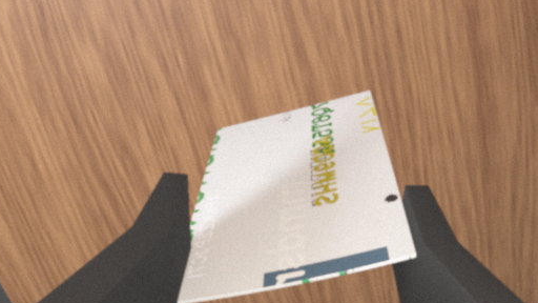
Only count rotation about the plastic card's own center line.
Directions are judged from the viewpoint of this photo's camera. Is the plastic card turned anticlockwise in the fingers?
yes
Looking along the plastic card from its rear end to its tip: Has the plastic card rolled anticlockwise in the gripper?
yes
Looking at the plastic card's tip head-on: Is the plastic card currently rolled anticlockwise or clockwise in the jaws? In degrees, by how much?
19° clockwise
